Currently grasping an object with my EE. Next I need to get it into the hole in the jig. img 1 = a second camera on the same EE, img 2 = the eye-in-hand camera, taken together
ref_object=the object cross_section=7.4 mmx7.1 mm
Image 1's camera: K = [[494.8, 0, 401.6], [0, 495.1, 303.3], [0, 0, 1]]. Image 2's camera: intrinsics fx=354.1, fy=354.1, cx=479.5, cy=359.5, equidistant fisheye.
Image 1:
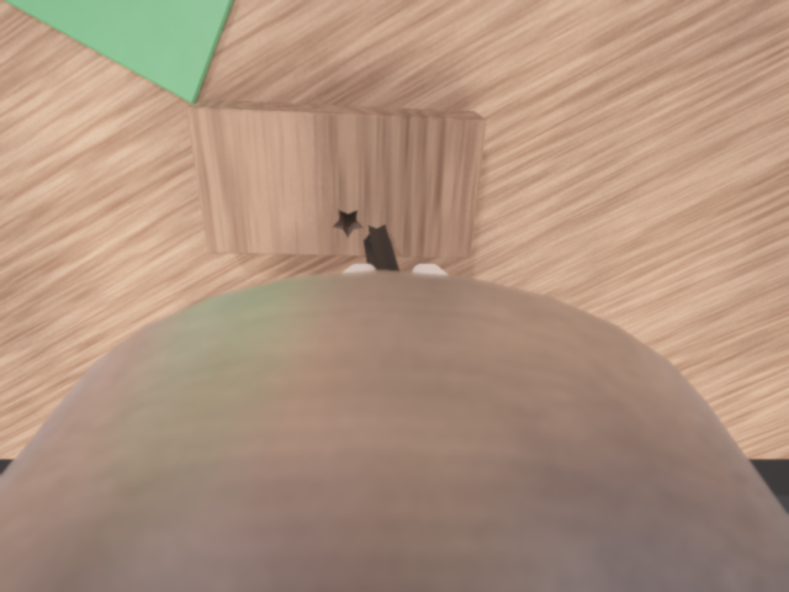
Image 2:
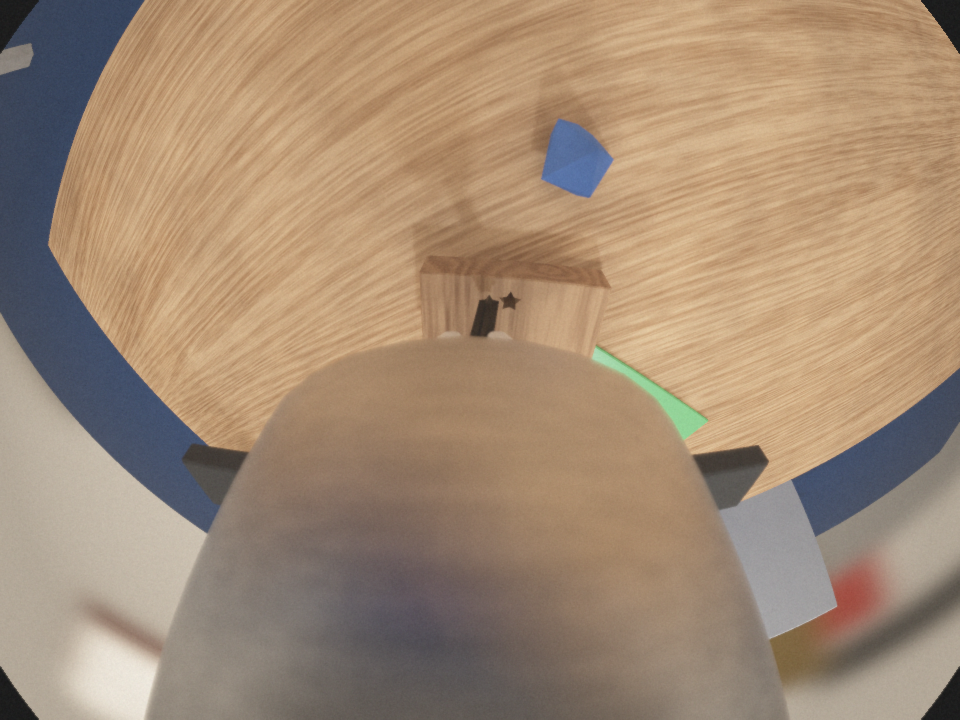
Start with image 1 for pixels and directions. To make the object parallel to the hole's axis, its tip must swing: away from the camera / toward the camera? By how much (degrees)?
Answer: 0°
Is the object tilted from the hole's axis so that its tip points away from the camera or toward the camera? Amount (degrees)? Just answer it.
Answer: 0°
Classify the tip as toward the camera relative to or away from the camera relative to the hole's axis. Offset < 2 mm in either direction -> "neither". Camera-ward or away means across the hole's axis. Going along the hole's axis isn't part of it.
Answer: neither
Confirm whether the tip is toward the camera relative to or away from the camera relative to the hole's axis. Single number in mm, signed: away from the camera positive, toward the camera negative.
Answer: 1.5
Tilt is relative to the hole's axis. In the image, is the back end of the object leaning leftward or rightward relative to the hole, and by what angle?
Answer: Rightward, 4°
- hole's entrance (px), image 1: (347, 222)
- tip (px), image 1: (376, 235)
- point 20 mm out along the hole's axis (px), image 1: (344, 250)
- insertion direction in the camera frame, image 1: [-0.06, -0.48, 0.88]
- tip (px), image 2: (489, 303)
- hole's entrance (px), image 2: (509, 301)
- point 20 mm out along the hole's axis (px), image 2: (510, 330)
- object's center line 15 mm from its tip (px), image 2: (484, 324)
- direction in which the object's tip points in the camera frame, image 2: [0.13, -0.62, 0.78]
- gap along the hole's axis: 5.2 mm
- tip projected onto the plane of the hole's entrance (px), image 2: (489, 296)
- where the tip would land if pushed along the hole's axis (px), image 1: (376, 228)
